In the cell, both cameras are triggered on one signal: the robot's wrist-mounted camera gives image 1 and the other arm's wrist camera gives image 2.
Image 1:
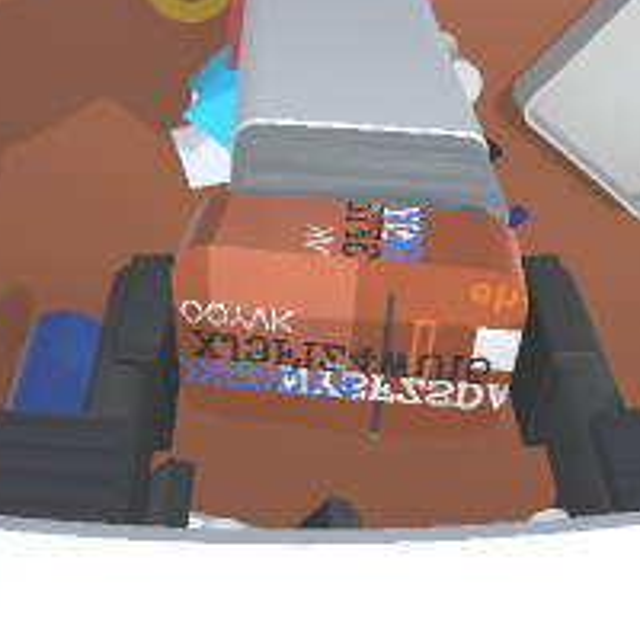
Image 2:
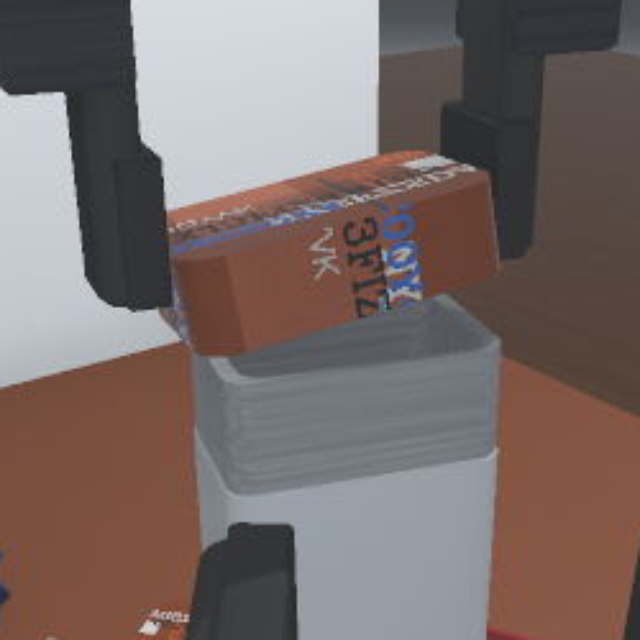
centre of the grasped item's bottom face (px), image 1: [351, 291]
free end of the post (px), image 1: [363, 262]
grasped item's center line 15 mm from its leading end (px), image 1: [344, 347]
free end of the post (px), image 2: [342, 332]
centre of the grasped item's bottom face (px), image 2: [326, 290]
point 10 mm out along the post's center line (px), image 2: [342, 279]
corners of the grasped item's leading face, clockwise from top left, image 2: [151, 307], [422, 229], [515, 272], [205, 366]
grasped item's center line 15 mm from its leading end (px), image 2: [310, 206]
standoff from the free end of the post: 8.3 mm
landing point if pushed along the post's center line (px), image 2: [326, 334]
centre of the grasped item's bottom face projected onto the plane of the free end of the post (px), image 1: [348, 261]
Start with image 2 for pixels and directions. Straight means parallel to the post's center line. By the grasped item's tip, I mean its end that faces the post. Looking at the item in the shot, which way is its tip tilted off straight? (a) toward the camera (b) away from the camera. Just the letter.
a
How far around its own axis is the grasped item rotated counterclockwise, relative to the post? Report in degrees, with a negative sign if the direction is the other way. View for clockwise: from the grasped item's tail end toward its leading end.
3
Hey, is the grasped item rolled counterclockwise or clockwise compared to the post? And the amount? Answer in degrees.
counterclockwise, 3°
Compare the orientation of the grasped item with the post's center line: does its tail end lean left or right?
left
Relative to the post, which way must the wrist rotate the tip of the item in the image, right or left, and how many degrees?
Left, 9 degrees
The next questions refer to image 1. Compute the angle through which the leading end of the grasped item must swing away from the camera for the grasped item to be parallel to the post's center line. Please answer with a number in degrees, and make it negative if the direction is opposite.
-6
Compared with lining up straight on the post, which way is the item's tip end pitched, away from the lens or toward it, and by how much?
Away from the lens, 6°
